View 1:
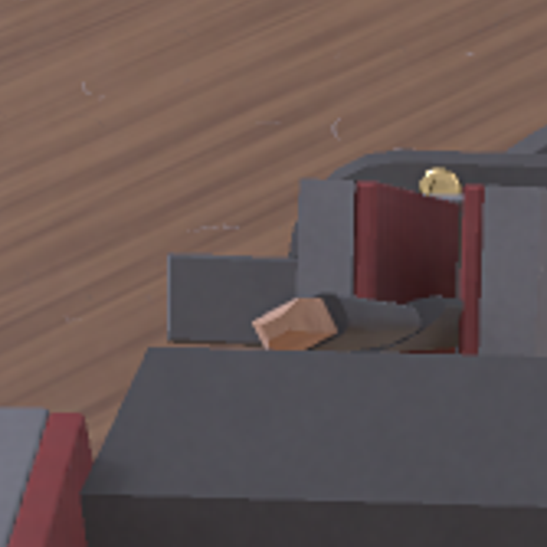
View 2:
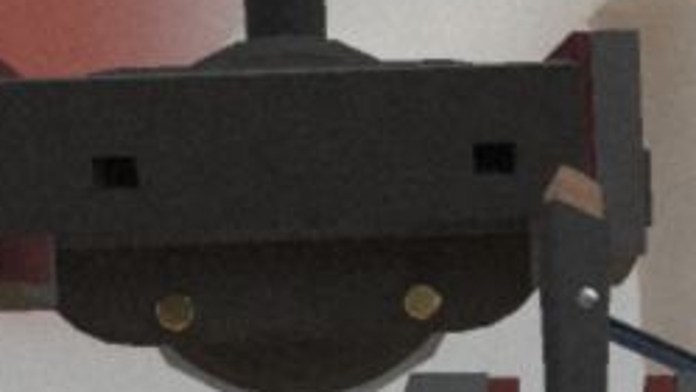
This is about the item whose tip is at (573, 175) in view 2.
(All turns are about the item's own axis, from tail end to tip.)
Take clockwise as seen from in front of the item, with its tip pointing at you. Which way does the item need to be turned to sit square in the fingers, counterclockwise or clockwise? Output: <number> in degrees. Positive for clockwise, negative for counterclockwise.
28.5
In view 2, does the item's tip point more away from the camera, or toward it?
Away
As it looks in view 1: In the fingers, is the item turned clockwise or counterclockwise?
Counterclockwise
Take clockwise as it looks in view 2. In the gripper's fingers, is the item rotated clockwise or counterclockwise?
Clockwise
